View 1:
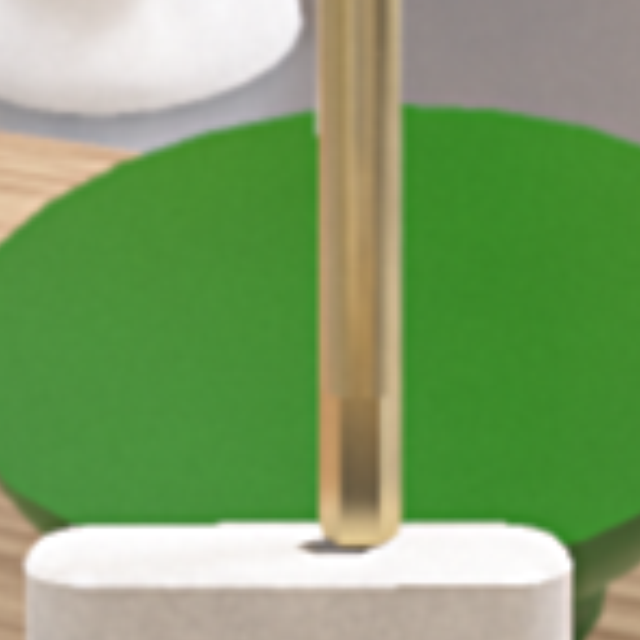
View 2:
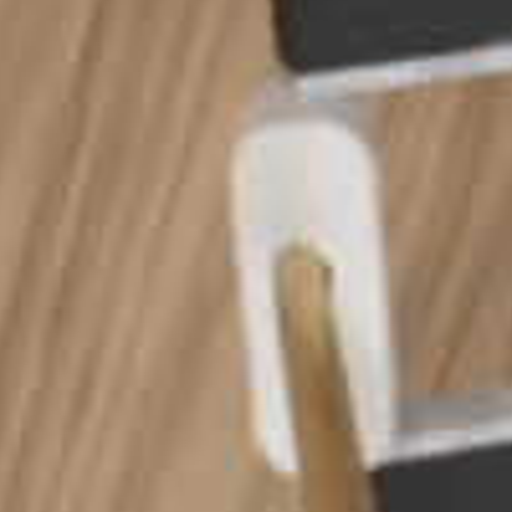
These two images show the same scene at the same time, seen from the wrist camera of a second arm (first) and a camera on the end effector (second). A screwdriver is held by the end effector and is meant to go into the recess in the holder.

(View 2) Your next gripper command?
Swing the screwdriver's rear end 4.5 deg left, pivoting on its leading end. Twist it 2.9 deg counterclockwise, as seen from its rear end. Shift the screwdriver 1.1 mm right and 1.4 mm away from the camera. Then push it straight in.
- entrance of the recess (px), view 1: (337, 546)
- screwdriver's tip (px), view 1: (360, 538)
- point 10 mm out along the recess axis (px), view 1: (336, 392)
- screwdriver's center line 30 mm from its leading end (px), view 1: (359, 78)
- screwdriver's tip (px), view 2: (295, 266)
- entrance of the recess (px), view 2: (306, 280)
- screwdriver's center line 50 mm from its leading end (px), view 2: (332, 476)
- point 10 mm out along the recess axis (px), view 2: (303, 317)
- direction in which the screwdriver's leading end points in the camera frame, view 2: [-0.06, -0.30, 0.95]
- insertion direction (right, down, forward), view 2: [0.02, -0.30, 0.95]
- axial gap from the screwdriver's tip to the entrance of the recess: 0.3 mm
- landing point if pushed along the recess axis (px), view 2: (295, 264)
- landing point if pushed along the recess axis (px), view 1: (360, 543)
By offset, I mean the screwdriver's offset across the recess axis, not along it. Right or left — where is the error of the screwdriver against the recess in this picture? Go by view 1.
Right
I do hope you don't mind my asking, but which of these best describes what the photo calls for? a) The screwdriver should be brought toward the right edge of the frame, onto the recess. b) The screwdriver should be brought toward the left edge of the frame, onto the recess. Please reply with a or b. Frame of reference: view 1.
b
